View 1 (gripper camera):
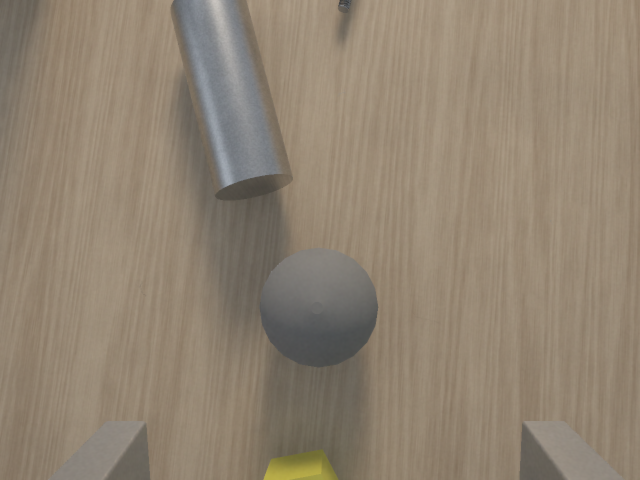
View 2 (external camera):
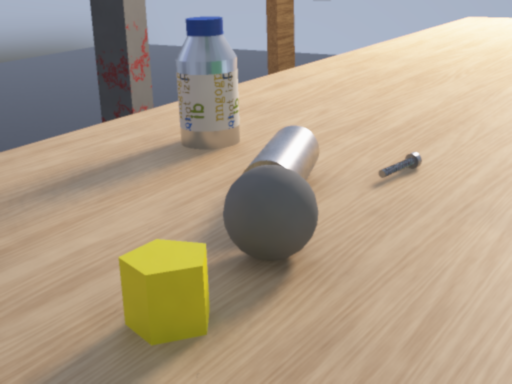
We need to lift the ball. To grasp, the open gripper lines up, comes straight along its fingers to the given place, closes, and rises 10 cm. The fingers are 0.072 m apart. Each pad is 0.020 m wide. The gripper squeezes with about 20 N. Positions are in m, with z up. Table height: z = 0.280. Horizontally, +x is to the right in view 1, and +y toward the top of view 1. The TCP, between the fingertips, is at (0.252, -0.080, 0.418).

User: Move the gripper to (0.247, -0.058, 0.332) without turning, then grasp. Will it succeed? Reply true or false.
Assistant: false

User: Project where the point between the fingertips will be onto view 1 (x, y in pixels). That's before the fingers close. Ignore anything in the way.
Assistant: (320, 324)

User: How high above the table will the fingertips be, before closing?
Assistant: 0.052 m

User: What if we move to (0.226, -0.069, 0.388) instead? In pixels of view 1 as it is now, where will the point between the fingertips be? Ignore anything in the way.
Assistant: (234, 383)

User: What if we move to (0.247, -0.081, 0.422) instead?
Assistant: (309, 478)

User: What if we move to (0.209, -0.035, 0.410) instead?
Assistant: (141, 241)
